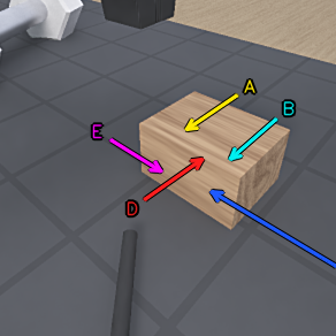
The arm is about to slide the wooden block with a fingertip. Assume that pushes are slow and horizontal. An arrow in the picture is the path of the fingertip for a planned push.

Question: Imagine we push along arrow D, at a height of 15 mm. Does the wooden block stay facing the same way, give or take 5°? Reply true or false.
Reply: true
